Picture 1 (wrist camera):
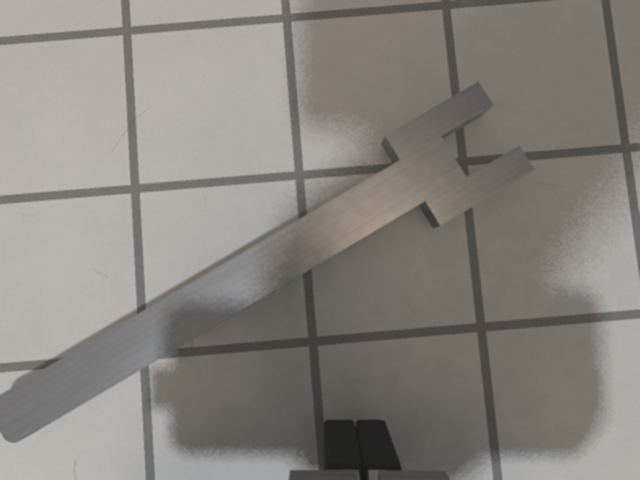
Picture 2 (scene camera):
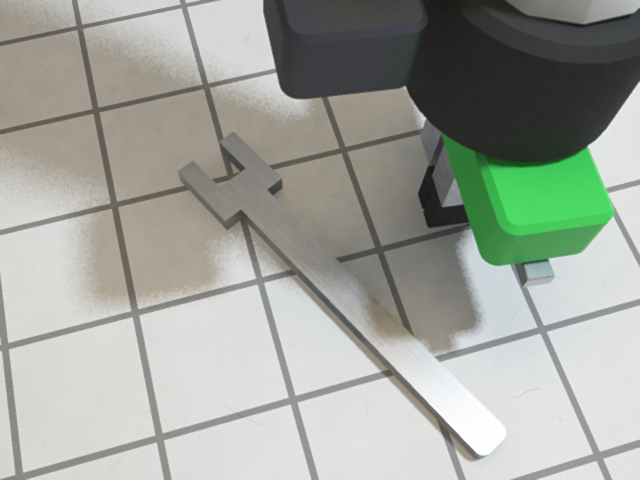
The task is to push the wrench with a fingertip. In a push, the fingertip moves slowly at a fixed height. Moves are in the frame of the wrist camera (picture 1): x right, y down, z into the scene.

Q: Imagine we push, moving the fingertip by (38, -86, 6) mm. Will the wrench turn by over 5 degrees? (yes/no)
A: yes

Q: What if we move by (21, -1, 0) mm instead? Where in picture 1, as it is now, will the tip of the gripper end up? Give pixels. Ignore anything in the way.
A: (429, 454)
